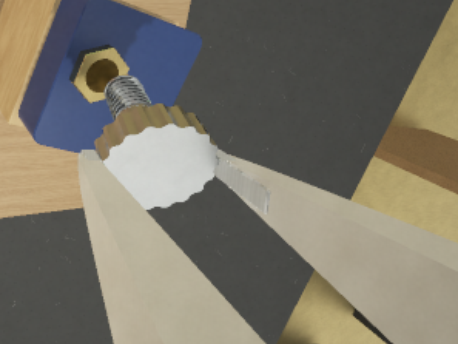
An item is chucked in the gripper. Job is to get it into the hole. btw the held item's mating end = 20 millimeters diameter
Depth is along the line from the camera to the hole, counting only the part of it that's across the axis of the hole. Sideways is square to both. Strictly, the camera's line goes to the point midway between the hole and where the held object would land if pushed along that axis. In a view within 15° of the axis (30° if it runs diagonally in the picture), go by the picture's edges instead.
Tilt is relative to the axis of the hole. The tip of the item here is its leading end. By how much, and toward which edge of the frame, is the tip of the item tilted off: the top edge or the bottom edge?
18.7° toward the top edge
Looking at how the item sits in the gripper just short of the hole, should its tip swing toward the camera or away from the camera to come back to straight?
Its tip should swing 4.2° toward the camera.
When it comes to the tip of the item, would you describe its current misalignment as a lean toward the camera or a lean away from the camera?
Away
